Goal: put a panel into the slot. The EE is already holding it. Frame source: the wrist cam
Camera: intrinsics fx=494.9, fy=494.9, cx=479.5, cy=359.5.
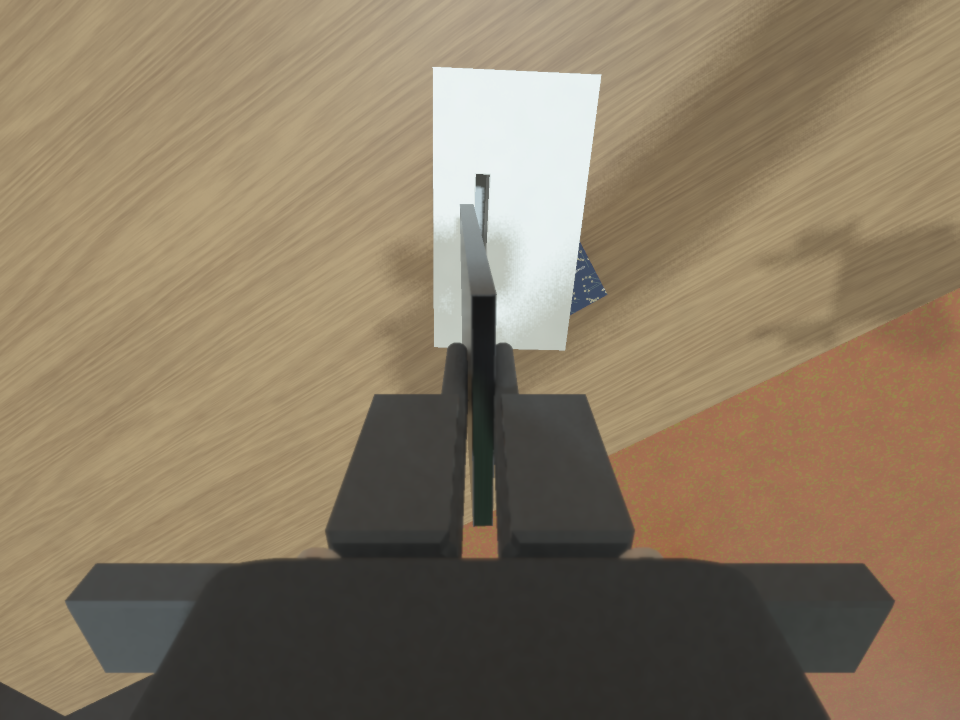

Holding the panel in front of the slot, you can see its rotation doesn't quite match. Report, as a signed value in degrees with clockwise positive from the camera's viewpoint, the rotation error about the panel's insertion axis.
-2 degrees
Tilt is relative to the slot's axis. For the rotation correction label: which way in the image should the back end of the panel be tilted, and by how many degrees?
Left, 2°
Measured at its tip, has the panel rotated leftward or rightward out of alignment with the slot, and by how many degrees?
Leftward, 2°
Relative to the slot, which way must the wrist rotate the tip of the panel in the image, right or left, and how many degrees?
Right, 2 degrees
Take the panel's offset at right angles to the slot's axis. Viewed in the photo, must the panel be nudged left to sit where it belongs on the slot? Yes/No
No
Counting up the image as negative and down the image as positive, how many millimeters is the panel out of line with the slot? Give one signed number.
+4 mm
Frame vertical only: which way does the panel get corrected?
Toward the top
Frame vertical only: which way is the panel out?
Toward the bottom
